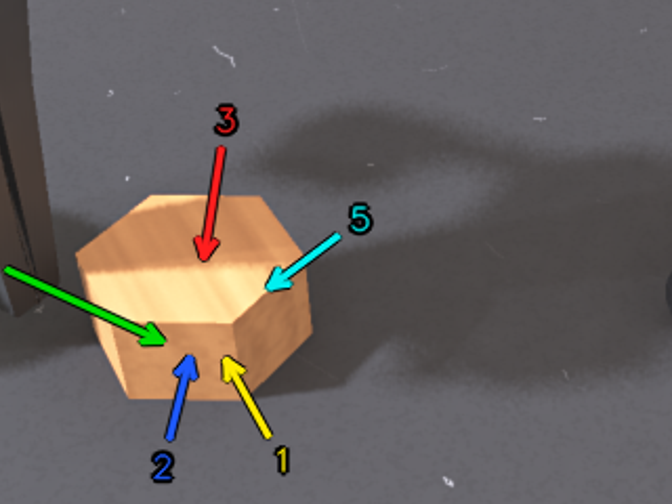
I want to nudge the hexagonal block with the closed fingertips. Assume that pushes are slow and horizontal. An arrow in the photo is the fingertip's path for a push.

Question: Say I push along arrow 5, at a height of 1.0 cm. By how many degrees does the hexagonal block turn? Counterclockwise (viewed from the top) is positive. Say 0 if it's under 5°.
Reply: -12
